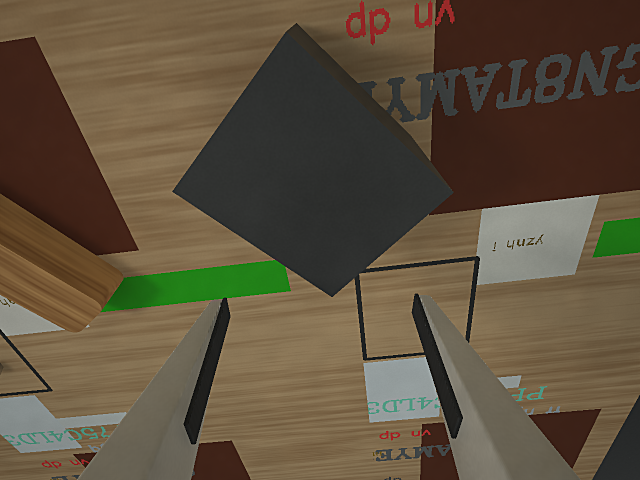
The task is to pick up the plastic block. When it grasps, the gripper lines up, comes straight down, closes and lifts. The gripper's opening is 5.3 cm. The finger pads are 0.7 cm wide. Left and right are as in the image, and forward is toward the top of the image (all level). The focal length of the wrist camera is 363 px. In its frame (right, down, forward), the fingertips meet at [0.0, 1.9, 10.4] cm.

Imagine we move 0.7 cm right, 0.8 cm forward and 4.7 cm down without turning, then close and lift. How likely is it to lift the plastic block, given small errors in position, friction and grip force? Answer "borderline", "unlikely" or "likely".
unlikely
